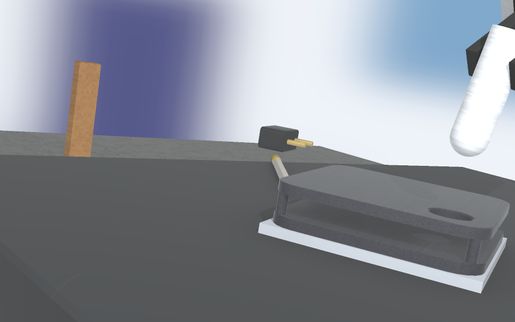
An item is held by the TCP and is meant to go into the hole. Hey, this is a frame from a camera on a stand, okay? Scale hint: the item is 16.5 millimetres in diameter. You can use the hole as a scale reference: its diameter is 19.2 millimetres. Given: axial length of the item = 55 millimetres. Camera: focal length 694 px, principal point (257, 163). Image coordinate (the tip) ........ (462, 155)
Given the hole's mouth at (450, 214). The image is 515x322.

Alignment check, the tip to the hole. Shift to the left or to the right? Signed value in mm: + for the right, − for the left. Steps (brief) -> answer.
Tip at (462, 155), hole at (450, 214)
Gap along the axis ≈ 26.1 mm
Pushed straight in, it lands at (450, 214)
Its miss has a component of 0.2 px to the left
Scale that way ≈ 2.4 px/mm
Offset = 0.2 / 2.4 = 0.1 mm
Answer: 0.1

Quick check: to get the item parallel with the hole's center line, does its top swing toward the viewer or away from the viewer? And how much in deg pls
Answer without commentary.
1° away

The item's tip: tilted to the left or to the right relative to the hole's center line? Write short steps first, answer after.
Tip at (462, 155)
50 mm back along its center line: (507, 42)
If it were straight, that would be at (486, 37)
The difference has a component of 21.5 px to the right
At about 2.53 px/mm, that's 21.5 / 2.53 = 8.5 mm
Its top leans asin(8.5 / 50) = 10° that way, so its tip points to the left
Answer: left
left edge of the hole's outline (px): (428, 209)
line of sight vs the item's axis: 84°
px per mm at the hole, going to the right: 2.4
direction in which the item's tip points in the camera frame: [-0.31, 0.93, 0.21]
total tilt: 10°
